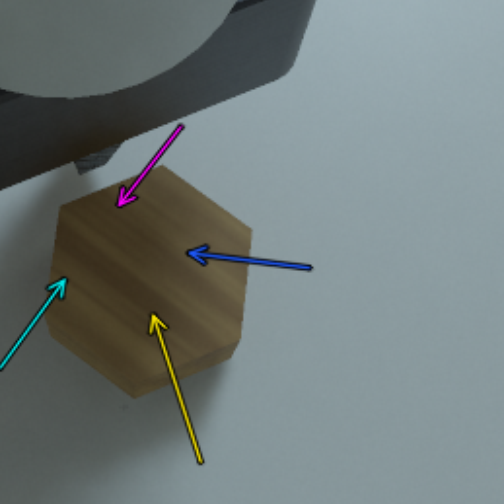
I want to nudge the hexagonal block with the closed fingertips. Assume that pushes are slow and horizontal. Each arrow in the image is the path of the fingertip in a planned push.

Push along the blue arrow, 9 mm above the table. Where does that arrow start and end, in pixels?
From (309, 267) to (189, 253)

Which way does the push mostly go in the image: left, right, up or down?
left

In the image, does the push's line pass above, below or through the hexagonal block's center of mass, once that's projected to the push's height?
Above it

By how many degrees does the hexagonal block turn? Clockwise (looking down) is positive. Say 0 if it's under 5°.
-23
